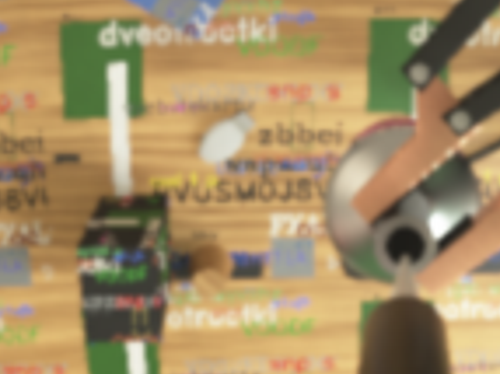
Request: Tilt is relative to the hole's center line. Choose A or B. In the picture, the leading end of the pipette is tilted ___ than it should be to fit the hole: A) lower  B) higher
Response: B
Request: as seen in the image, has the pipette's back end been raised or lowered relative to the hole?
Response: it's been lowered.
